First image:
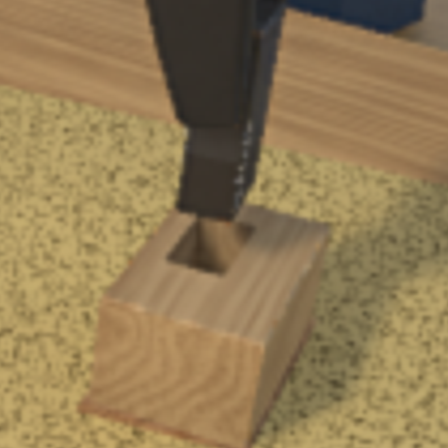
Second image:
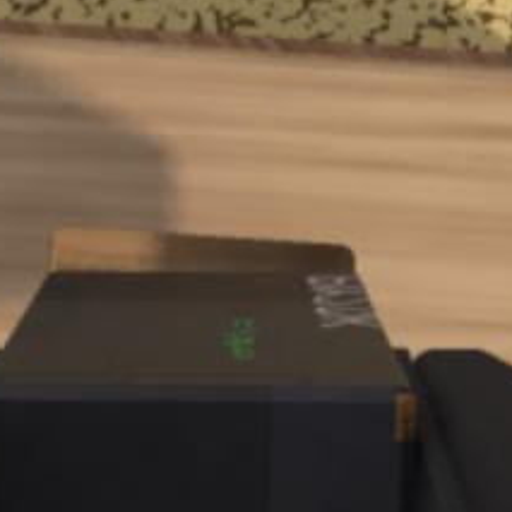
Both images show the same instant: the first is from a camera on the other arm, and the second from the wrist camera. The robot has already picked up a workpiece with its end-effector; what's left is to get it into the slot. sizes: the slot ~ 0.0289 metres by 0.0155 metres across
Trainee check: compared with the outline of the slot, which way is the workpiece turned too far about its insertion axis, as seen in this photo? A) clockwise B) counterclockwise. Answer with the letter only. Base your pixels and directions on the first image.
B

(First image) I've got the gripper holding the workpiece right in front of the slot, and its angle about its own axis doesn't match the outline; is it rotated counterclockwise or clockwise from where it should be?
It's rotated 4° counterclockwise from where it should be.

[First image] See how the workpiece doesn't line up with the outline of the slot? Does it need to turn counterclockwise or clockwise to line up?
clockwise

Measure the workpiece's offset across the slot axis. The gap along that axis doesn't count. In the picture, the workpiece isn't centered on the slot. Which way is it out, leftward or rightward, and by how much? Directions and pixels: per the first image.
Leftward, 0.7 mm

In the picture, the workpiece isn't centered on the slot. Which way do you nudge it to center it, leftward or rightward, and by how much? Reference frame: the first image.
Rightward, 0.7 mm

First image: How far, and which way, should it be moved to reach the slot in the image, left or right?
0.7 mm right

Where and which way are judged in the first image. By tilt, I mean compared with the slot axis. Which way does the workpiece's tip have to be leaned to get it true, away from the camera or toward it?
Away

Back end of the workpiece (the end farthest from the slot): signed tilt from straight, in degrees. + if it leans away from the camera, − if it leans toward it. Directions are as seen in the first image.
3°
